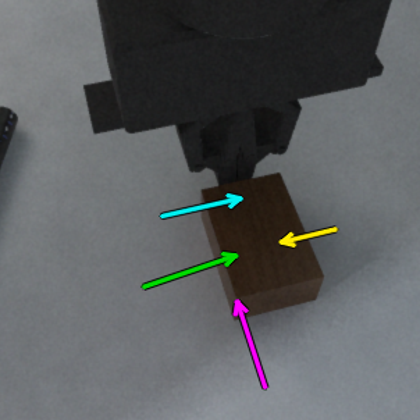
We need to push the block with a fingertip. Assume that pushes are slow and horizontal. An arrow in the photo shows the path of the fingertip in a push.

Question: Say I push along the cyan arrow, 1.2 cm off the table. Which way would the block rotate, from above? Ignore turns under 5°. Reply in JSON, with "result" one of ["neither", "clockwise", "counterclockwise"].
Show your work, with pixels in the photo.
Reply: The push goes from (162, 216) to (240, 198).
In the photo, it goes mostly right.
The center of mass is at (257, 244).
The push's line passes above the center of mass.
Pushing right, above the center of mass, turns it clockwise.
Answer: {"result": "clockwise"}
